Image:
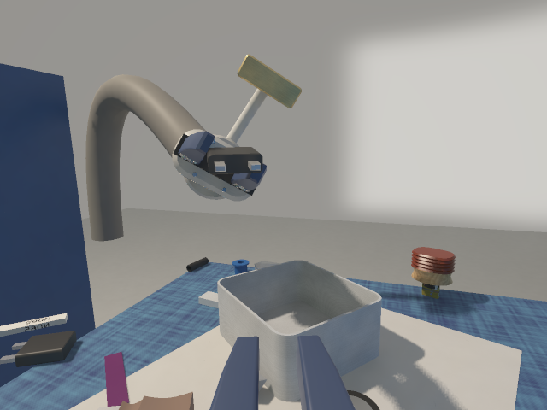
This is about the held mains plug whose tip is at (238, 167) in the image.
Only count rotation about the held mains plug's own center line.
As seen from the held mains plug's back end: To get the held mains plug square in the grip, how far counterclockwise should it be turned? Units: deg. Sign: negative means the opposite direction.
31
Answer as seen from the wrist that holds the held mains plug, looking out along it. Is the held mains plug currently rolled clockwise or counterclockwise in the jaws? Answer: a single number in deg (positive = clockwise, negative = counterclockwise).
31
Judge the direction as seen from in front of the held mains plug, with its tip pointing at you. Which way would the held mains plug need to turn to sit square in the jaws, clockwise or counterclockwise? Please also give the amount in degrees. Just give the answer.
Clockwise, 31°
